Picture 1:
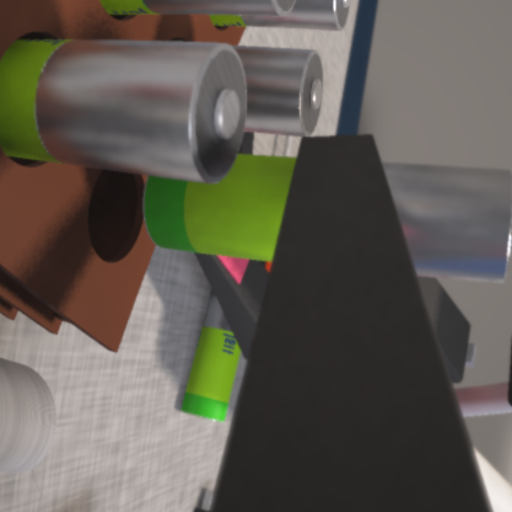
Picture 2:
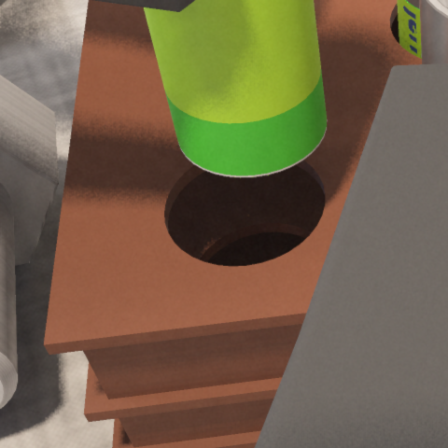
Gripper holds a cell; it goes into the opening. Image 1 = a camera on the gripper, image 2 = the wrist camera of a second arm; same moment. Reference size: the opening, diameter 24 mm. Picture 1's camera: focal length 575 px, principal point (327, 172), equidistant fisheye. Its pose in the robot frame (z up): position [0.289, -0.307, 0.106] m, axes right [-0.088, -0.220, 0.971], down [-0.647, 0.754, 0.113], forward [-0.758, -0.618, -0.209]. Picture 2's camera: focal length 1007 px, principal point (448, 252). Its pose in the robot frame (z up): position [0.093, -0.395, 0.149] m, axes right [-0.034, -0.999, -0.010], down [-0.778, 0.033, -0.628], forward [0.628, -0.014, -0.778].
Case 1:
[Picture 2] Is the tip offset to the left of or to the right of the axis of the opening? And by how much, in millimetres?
right, 3.6 mm
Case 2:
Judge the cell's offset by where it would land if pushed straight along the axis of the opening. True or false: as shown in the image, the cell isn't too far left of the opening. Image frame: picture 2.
True
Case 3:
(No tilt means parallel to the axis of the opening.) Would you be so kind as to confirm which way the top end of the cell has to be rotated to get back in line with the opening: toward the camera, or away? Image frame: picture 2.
Toward
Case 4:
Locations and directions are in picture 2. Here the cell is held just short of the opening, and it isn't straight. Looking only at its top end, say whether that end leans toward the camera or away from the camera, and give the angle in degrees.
Away from the camera, 4°
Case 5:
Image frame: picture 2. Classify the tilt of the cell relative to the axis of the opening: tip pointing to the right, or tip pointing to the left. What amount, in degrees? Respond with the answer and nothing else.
left, 2°
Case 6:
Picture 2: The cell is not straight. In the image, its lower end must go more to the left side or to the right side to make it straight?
right
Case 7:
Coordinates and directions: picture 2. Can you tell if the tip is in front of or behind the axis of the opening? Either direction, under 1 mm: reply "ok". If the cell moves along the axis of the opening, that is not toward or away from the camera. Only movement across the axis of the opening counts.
behind
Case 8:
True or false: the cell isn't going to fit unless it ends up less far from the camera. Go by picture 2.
True
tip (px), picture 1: (167, 199)
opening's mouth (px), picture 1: (118, 210)
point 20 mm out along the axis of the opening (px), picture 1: (198, 223)
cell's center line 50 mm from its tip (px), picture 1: (402, 218)
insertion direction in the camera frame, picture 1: [-0.97, -0.11, 0.21]
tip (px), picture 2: (253, 129)
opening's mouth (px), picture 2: (245, 203)
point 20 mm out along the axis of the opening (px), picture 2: (220, 104)
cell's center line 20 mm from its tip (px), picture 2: (231, 8)
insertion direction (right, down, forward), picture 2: [0.01, 0.63, 0.78]
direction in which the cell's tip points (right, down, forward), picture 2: [0.00, 0.68, 0.73]
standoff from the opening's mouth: 12.5 mm
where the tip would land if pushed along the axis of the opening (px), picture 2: (266, 188)
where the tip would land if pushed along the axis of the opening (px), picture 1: (119, 191)
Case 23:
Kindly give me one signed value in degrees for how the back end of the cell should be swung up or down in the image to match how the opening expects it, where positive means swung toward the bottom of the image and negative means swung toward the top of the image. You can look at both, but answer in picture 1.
+3°
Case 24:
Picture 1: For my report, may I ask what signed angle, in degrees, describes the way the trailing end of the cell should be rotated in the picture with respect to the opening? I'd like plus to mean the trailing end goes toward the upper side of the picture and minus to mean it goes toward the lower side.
-3°
